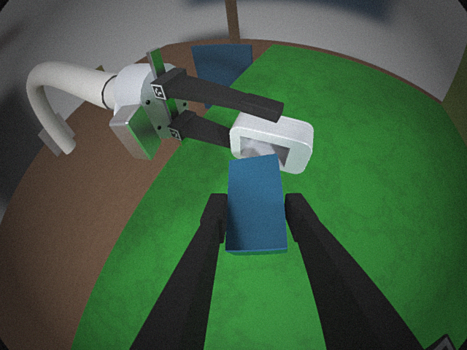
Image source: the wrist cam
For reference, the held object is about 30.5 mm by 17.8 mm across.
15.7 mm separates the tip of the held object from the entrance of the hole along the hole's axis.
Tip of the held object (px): x=255, y=164
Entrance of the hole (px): x=263, y=152
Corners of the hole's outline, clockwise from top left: x=239, y=135, x=290, y=148, x=284, y=167, x=240, y=156
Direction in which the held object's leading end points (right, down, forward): [0.03, -0.84, 0.54]
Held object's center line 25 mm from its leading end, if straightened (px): x=243, y=197
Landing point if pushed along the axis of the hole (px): x=261, y=147
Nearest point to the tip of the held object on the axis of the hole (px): x=257, y=169
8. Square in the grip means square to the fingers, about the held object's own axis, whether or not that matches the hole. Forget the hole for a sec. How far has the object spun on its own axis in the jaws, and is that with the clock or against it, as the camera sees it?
14 degrees against the clock
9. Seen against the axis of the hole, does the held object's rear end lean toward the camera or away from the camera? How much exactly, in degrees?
Toward, 3°
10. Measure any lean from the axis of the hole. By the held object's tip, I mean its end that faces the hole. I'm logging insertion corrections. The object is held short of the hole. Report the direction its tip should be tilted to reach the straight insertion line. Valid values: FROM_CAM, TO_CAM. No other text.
TO_CAM
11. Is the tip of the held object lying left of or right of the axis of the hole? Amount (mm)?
Left, 2 mm
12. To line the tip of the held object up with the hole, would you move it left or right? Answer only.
Right
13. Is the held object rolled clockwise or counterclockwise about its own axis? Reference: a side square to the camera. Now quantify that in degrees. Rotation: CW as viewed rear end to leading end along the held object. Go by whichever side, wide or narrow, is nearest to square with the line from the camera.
Counterclockwise, 9°
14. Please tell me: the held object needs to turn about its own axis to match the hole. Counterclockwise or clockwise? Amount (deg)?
Clockwise, 14°
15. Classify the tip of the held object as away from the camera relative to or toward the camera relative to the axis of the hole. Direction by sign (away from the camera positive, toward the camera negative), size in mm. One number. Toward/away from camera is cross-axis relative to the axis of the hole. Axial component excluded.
-5
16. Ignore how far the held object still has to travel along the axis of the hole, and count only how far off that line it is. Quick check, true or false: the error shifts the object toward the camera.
True
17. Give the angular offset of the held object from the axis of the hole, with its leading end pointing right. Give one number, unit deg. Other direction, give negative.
-18
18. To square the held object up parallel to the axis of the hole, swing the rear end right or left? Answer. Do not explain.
Left
